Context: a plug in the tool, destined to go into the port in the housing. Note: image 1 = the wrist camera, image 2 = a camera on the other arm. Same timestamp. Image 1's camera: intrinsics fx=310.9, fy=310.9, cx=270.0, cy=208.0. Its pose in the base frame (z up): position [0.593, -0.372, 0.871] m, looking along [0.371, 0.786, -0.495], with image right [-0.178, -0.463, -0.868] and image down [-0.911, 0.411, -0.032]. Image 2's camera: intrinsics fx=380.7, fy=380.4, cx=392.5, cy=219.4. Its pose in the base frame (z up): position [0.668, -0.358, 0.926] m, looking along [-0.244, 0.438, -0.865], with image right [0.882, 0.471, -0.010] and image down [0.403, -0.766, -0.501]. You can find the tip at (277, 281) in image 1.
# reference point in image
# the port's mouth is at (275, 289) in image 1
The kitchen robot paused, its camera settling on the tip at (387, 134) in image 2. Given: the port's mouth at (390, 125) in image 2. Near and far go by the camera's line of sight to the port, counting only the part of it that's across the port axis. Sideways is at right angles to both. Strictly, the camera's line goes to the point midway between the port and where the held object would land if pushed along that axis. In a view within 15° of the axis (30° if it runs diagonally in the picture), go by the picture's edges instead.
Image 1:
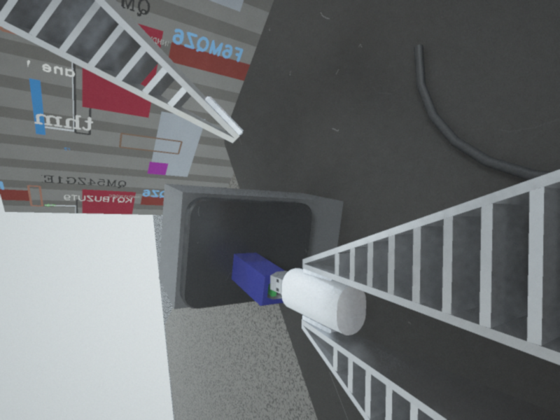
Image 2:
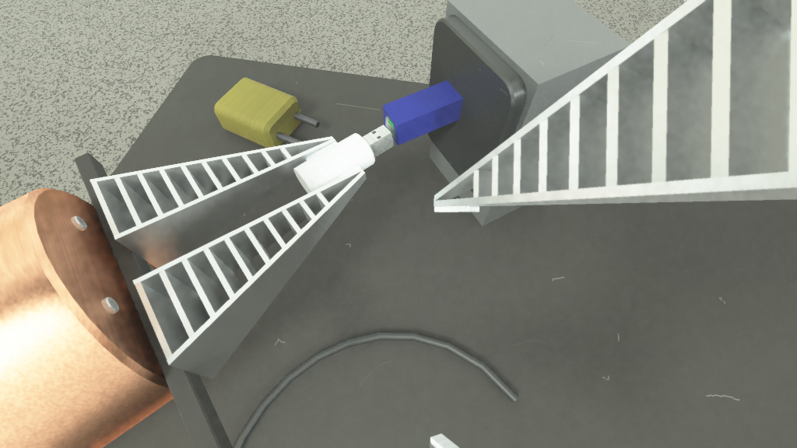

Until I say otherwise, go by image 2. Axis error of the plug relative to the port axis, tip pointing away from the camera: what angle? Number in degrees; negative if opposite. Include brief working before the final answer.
If it were straight, the plug would be seen about 72° from end-on
It's seen about 68° from end-on
Its rear end leans 72 - 68 = 4° towards the camera, so its tip points away from the camera
Answer: 4
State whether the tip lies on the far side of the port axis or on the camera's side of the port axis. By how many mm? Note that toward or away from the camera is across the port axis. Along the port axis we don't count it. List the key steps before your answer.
Image 2: tip at (387, 134), port at (390, 125)
Image 1: tip at (277, 281), port at (275, 289)
Let g be the gap along the axis, d the offset away from image 2's camera, and s the offset downward in image 2
s ≈ 3.0 mm
In image 2 it looks 2.1 mm out along the axis: 0.95 g + 0.32 d = 2.1
In image 1 it looks -1.4 mm out along the axis: 0.62 g + 0.78 d + 0.05 s = -1.4
Solving: g = 3.9 mm, d = -5.1 mm
Answer: camera's side, 5.1 mm
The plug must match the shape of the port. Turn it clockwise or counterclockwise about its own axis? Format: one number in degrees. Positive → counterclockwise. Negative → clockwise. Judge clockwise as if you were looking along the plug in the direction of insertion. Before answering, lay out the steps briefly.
Across its tip, its midline runs from (382, 129) to (393, 140)
Matched to the port, that would run from (382, 128) to (393, 140)
So it's rolled about 1° counterclockwise
Answer: -1
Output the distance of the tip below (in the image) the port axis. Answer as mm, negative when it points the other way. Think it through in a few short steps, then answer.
Tip at (387, 134), port at (390, 125)
Gap along the axis ≈ 4.0 mm
Pushed straight in, it lands at (396, 131)
Its miss has a component of 7.1 px down in the image
Scale that way ≈ 2.36 px/mm
Offset = 7.1 / 2.36 = 3.0 mm
Answer: 3.0
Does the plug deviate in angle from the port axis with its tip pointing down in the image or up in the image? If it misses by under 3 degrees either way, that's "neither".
up
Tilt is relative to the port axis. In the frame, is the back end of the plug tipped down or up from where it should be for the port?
down
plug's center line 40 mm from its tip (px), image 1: (348, 308)
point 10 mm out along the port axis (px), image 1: (288, 299)
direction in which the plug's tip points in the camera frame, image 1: [-0.51, -0.01, 0.86]
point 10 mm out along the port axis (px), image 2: (369, 134)
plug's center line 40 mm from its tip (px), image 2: (307, 182)
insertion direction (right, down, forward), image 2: [0.88, -0.42, 0.23]
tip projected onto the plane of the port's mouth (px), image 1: (273, 277)
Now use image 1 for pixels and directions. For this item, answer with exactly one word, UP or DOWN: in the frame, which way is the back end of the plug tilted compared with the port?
UP
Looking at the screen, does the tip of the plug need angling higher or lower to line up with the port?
Higher
